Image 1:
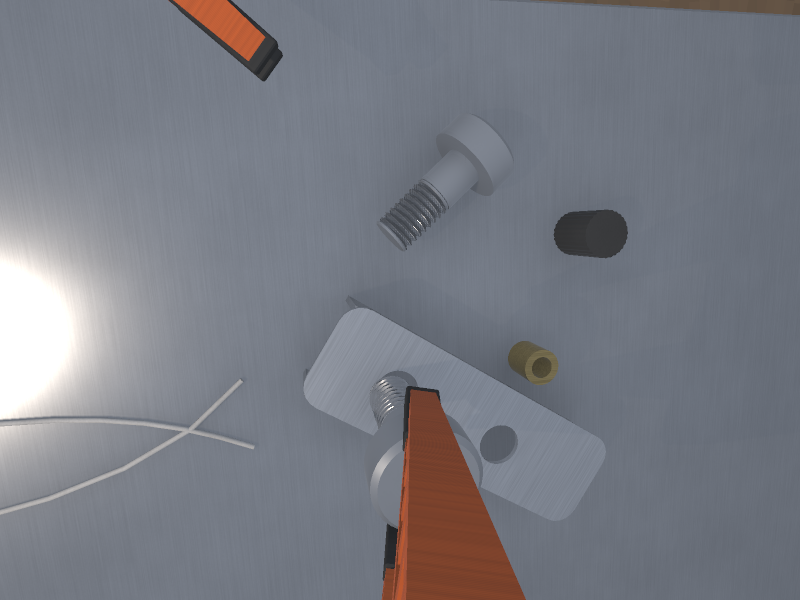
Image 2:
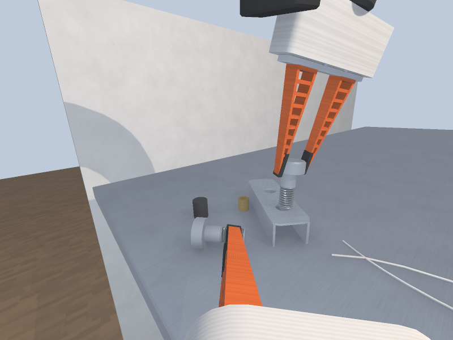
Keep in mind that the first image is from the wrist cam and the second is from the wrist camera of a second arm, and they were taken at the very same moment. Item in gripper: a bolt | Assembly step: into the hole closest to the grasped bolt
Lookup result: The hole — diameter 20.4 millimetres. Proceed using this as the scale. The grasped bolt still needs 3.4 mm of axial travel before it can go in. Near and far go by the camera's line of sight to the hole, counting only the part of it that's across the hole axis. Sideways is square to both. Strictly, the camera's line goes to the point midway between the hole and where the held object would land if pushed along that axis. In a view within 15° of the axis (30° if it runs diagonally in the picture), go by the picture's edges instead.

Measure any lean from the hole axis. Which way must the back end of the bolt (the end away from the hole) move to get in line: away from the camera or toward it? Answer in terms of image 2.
Toward it
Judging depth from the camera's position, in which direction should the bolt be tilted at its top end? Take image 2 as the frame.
Toward the camera's position
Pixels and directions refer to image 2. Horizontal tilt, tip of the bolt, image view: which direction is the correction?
Right
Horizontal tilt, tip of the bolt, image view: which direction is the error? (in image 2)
Left
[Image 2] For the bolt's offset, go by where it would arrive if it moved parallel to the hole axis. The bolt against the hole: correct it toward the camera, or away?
away
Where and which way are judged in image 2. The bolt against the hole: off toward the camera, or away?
toward the camera
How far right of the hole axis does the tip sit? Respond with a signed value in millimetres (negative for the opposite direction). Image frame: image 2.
3.0
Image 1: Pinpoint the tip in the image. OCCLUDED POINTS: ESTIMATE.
(390, 394)
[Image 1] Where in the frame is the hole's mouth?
(397, 391)
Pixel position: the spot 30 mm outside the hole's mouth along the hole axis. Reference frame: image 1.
(412, 417)
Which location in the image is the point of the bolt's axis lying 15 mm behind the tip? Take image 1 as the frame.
(397, 410)
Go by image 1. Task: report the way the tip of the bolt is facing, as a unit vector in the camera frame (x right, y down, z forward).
[-0.22, -0.26, 0.94]
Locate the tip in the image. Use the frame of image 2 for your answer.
(285, 206)
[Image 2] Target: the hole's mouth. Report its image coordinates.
(282, 207)
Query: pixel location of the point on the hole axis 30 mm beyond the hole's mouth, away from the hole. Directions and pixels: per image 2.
(283, 187)
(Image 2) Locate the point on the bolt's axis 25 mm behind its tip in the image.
(287, 188)
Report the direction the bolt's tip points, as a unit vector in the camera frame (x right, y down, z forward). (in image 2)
[-0.05, 0.97, 0.22]
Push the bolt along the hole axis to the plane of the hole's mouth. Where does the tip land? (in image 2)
(285, 208)
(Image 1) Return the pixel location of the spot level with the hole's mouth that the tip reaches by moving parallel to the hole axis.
(388, 392)
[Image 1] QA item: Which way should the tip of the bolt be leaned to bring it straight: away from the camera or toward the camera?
The tip should be leaned 5.5° away from the camera.
